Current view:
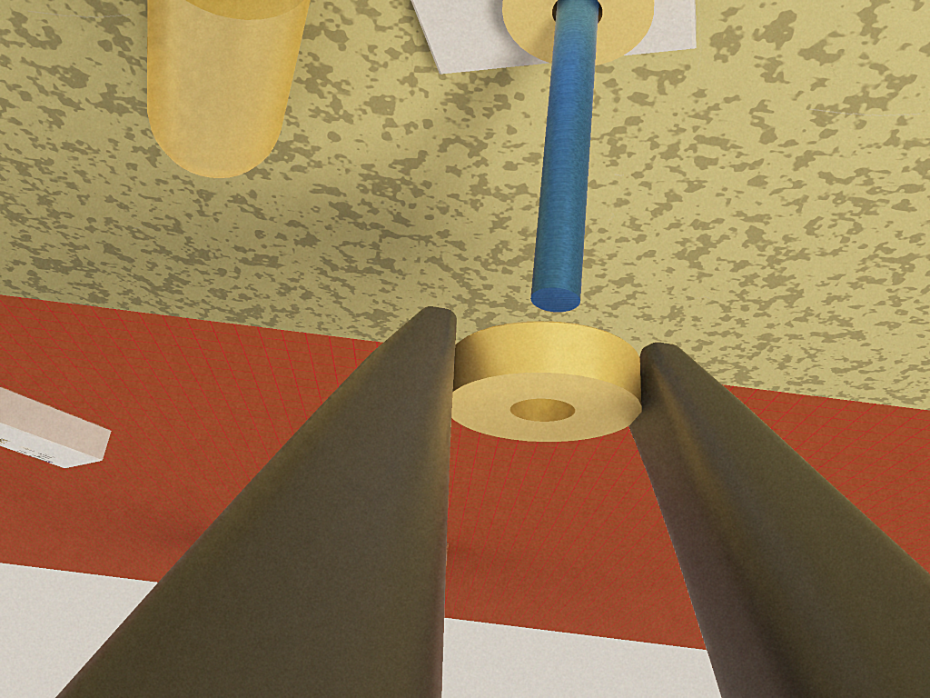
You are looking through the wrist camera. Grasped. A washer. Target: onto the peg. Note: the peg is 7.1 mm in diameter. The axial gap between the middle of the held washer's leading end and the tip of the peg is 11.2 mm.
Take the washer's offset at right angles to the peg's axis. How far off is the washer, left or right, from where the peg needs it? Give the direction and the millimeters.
1 mm left
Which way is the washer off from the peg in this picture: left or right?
left
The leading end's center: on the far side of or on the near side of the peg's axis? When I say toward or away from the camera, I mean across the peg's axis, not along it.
Near side
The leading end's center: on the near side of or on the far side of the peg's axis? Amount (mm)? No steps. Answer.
Near side, 3 mm
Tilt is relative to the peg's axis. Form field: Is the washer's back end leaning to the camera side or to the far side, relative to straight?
The back end leans 2° to the far side.
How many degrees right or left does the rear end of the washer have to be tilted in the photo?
3° left.
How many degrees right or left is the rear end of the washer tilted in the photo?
3° right.
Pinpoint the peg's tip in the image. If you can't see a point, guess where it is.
[555, 300]
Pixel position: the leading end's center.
[543, 362]
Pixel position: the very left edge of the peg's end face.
[530, 298]
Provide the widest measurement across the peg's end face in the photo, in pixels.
50 px
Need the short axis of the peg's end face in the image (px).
24 px
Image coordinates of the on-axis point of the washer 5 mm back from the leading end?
[542, 397]
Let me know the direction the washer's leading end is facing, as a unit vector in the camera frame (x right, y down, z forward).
[0.05, -0.91, 0.41]
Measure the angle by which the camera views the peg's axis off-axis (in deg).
61 degrees
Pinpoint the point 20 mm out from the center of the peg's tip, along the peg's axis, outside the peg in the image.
[545, 432]
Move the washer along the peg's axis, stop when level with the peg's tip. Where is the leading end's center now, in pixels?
[549, 289]
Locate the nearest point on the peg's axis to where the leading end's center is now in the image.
[550, 371]
